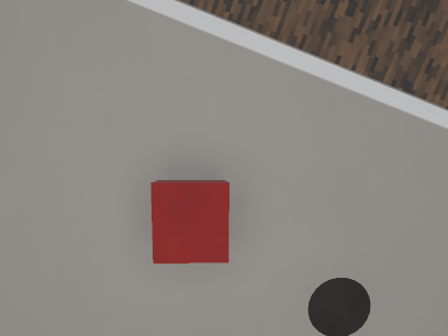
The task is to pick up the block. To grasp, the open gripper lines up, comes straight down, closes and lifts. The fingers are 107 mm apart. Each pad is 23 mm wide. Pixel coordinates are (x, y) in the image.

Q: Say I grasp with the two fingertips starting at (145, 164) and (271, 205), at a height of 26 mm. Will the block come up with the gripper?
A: Yes.
